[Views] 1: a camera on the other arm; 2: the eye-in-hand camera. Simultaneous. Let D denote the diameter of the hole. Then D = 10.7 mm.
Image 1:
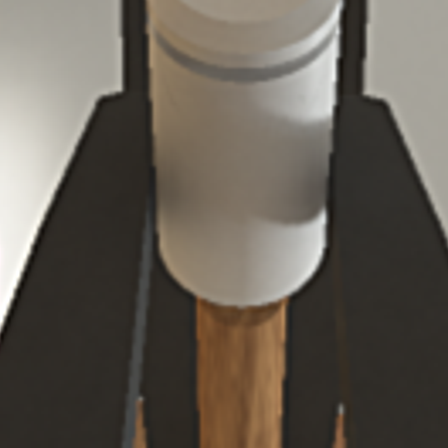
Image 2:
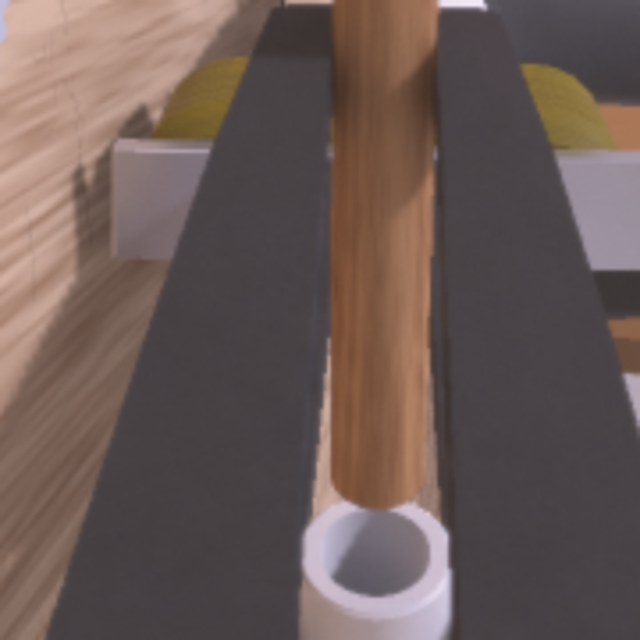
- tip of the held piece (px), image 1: (241, 284)
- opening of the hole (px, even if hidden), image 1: (241, 236)
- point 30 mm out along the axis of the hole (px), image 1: (239, 410)
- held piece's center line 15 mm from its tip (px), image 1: (240, 368)
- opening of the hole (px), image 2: (375, 551)
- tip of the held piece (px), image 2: (377, 479)
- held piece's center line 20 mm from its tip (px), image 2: (380, 297)
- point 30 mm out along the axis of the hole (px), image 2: (379, 287)
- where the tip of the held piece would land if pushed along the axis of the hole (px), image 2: (375, 568)
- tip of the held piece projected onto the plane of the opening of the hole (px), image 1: (242, 218)
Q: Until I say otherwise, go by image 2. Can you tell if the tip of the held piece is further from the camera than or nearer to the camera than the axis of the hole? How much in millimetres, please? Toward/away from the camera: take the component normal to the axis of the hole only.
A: 2 mm nearer
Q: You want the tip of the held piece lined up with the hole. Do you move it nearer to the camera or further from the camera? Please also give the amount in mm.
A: 2 mm further
